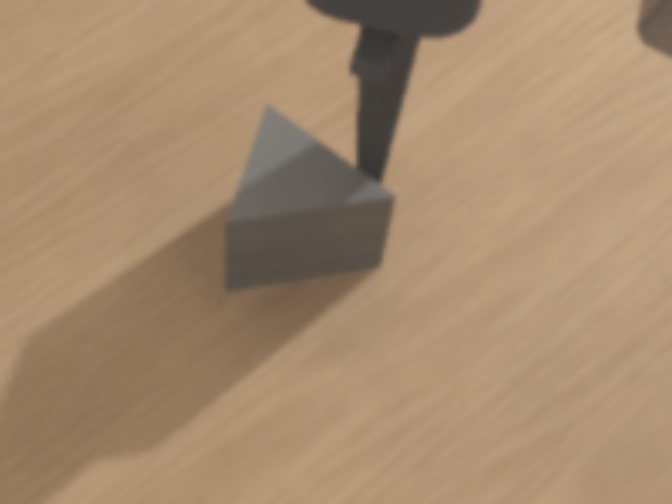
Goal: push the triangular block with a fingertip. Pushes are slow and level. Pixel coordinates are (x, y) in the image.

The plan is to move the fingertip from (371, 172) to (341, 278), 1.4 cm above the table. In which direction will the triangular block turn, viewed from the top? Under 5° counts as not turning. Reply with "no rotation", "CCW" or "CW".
CW

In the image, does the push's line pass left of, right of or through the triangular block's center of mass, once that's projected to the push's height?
Right of it

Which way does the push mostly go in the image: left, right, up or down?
down
